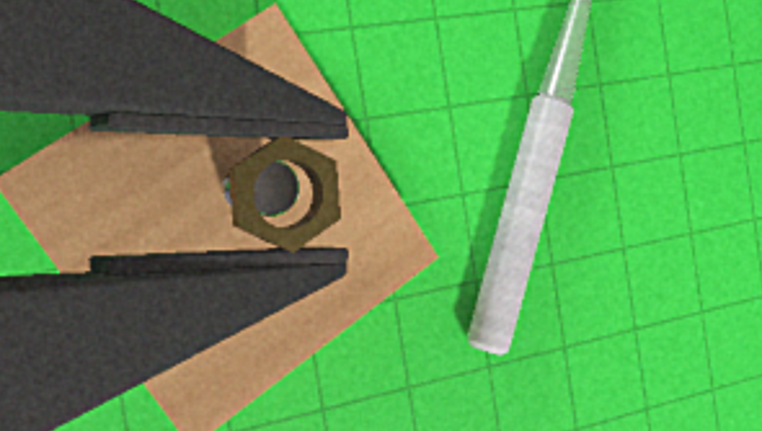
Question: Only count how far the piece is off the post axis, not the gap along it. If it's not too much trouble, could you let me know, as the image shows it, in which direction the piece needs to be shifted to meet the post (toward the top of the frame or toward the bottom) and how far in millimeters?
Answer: Toward the top of the frame, 1 mm

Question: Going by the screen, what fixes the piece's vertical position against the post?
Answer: Bring it higher
